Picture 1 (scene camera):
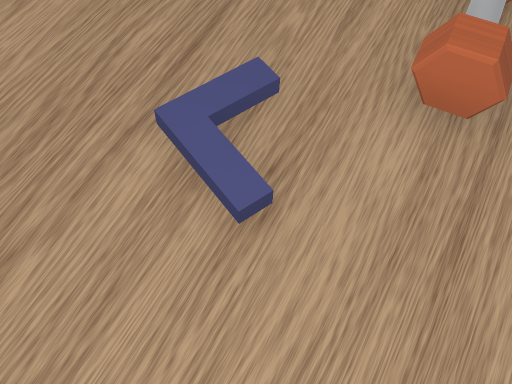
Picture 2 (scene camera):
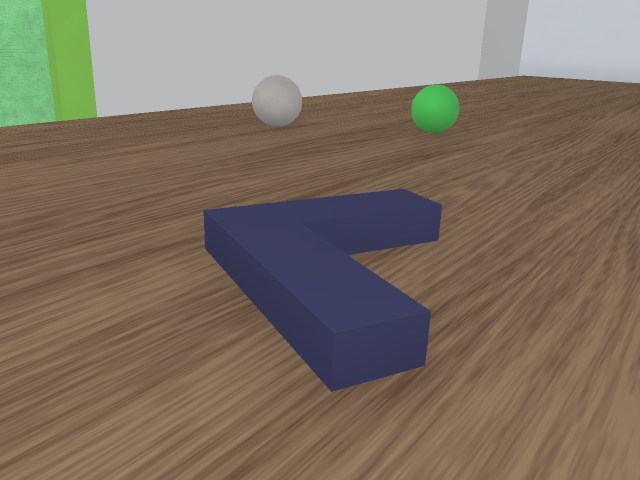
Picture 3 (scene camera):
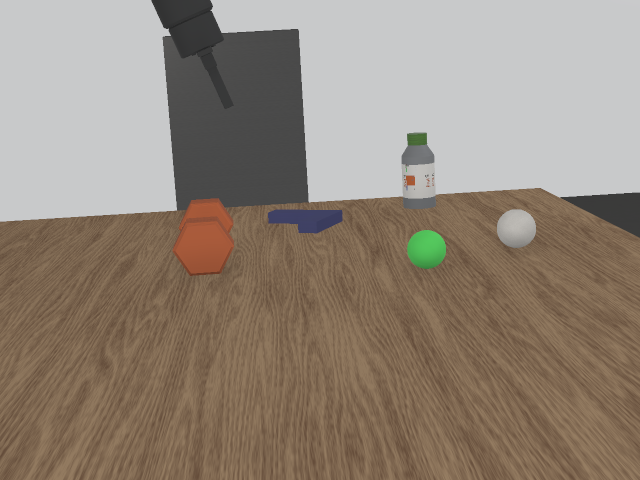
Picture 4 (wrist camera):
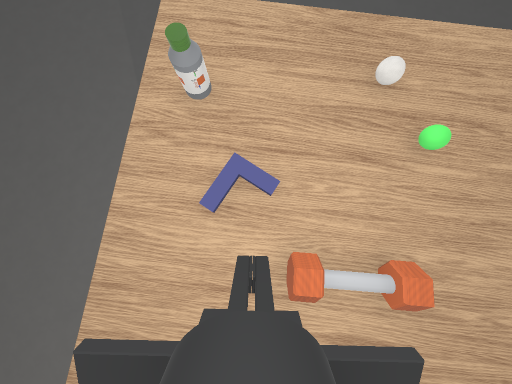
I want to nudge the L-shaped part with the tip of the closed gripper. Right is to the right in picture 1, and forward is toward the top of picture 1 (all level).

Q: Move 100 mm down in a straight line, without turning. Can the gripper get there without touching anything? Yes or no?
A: Yes
